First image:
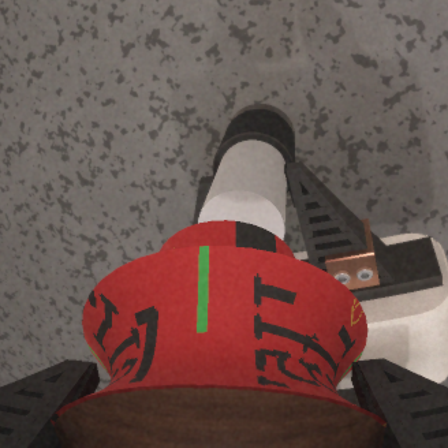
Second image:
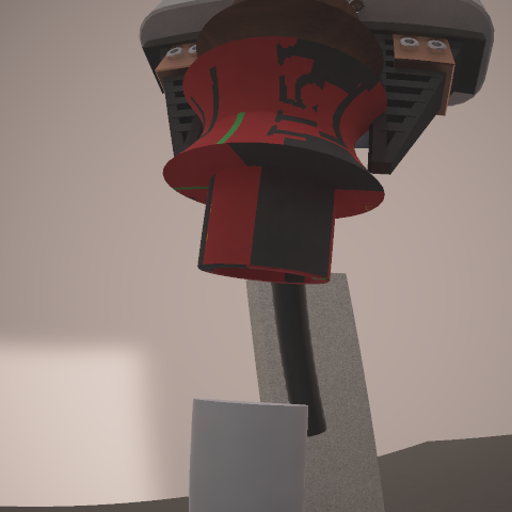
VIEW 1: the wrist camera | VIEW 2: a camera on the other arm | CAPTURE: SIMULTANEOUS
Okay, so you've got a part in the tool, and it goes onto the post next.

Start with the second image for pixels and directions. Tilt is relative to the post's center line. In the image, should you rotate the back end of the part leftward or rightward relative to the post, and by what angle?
Leftward, 2°
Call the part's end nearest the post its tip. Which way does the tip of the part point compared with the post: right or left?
Left
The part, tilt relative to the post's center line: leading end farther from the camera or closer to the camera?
Farther
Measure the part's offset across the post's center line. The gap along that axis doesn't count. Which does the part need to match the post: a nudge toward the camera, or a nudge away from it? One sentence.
It needs a nudge toward the camera.
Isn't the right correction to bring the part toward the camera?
Yes
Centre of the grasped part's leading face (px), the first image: [226, 273]
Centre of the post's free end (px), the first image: [240, 229]
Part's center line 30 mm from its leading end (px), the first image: [223, 393]
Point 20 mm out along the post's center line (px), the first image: [232, 270]
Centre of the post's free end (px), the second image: [250, 402]
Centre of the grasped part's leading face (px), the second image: [263, 275]
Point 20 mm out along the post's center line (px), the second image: [256, 305]
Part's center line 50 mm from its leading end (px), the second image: [286, 84]
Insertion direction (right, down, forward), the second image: [-0.04, 0.97, -0.26]
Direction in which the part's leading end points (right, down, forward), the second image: [-0.10, 0.99, -0.05]
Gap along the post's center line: 27.9 mm
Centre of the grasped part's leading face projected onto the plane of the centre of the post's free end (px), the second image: [256, 402]
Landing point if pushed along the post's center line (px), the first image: [240, 214]
